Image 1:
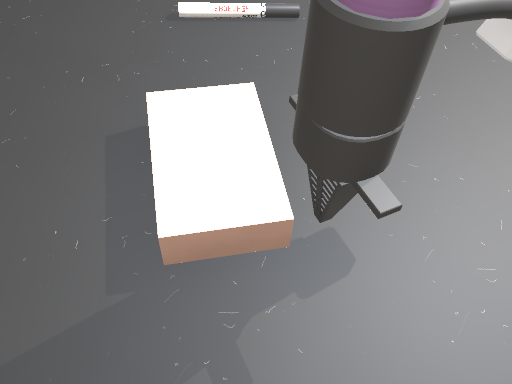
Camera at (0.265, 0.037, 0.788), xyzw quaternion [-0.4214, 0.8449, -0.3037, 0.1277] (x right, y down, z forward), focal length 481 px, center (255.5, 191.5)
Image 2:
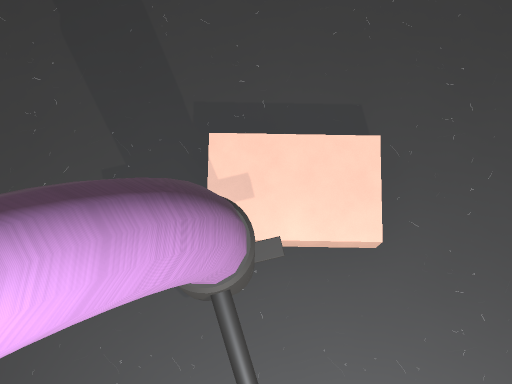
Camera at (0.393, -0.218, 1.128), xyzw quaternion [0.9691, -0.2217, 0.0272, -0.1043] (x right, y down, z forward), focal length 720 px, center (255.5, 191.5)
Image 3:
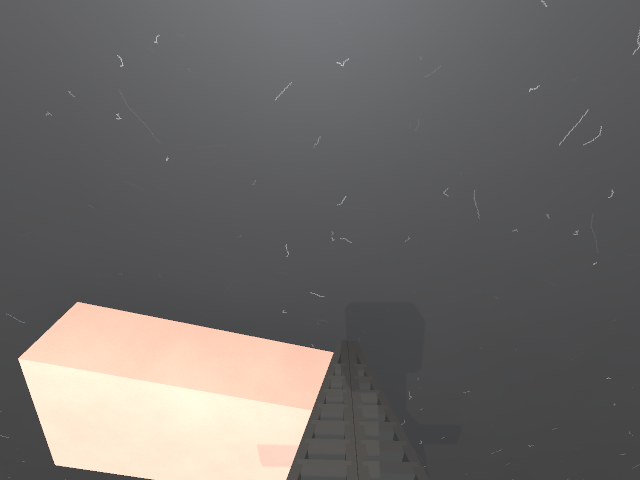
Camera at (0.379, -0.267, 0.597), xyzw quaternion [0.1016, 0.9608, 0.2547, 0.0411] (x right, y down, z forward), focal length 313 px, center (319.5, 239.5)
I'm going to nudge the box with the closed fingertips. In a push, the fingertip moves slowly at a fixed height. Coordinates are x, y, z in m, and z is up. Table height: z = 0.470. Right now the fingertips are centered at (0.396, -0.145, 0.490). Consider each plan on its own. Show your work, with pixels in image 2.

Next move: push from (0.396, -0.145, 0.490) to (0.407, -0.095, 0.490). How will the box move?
Center of mass: (293, 191)
Path: (217, 272) to (205, 218)
Looking along the push, its line passes 0.083 m left of the center of mass.
Pushing on the left turns it clockwise.
Answer: It slides, and turns clockwise by about 15° (seen from above).

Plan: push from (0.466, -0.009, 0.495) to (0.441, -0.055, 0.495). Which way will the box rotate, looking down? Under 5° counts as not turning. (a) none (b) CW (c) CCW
Center of mass: (293, 191)
Path: (223, 106) to (220, 160)
Looking along the push, its line passes 0.068 m right of the center of mass.
Pushing on the right turns it counterclockwise.
Answer: c

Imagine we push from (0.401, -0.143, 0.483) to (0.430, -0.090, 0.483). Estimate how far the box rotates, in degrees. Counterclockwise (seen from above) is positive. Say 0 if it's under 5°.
Center of mass: (293, 191)
Path: (223, 269) to (226, 203)
Looking along the push, its line passes 0.061 m left of the center of mass.
Pushing on the left turns it clockwise.
Answer: -22

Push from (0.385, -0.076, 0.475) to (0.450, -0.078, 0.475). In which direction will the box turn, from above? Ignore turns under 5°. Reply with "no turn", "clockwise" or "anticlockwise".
Center of mass: (293, 191)
Path: (176, 212) to (240, 184)
Looking along the push, its line passes 0.028 m left of the center of mass.
Pushing on the left turns it clockwise.
Answer: clockwise

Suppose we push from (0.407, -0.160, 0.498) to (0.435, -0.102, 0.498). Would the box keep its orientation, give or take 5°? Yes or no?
Center of mass: (293, 191)
Path: (236, 282) to (236, 209)
Looking along the push, its line passes 0.052 m left of the center of mass.
Pushing on the left turns it clockwise.
Answer: No

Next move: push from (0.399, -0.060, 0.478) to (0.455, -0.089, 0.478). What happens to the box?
Center of mass: (293, 191)
Path: (182, 190) to (251, 191)
Looking along the push, its line passes 0.001 m left of the center of mass.
That leaves almost no lever to turn it.
Answer: It slides along with almost no turn.
